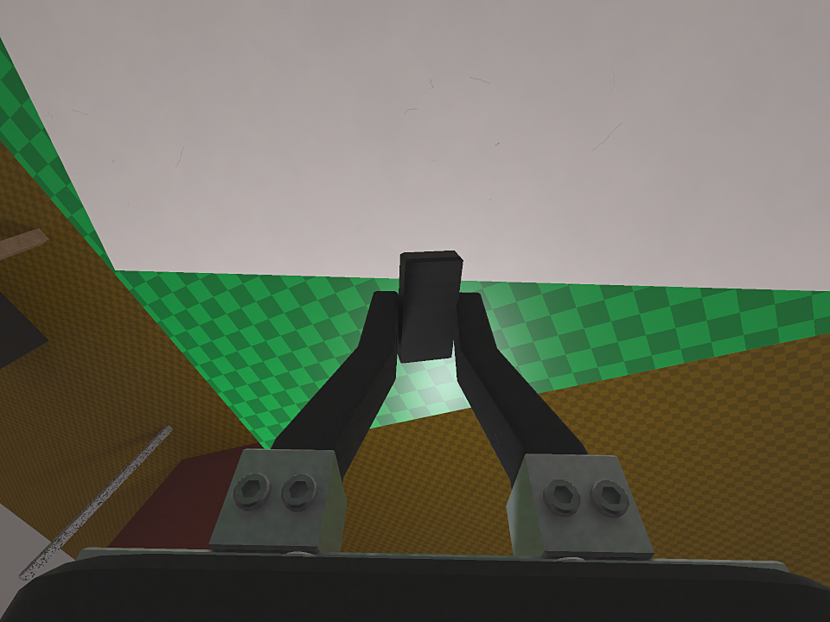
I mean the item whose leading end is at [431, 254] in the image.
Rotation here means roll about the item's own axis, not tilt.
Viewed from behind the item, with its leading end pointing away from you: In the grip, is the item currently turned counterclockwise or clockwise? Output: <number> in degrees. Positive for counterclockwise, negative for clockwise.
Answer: -15.0
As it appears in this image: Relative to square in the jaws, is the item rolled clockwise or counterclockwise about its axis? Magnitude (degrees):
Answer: 15.0° counterclockwise
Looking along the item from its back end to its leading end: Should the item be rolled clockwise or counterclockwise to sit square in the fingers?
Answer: Counterclockwise
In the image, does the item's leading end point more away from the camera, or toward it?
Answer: Toward
